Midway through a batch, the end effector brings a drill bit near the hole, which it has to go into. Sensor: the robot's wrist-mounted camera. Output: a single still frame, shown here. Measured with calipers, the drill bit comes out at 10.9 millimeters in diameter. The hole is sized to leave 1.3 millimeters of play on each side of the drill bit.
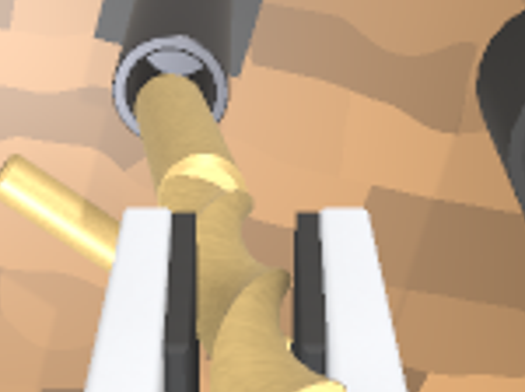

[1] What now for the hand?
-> Tilt the drill bit's tail end 6 degrees to the left and 8 degrees away from the viewer, pivoting on its leading end. Then guide it straight in.
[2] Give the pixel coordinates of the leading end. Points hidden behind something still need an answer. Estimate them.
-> (169, 107)
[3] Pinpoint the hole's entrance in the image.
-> (170, 92)
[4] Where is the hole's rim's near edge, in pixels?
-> (176, 52)
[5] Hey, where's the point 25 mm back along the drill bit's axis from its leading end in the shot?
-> (183, 145)
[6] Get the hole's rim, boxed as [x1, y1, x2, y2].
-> [128, 52, 212, 131]
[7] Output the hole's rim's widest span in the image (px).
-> 84
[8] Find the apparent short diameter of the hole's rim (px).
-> 79
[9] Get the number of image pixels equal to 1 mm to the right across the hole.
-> 6.3
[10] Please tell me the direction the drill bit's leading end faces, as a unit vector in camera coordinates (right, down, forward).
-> [-0.11, -0.33, 0.94]
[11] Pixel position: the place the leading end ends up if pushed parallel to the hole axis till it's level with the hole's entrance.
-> (170, 96)
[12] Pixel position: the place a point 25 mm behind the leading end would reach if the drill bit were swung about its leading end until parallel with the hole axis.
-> (160, 166)
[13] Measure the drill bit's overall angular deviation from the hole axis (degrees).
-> 10
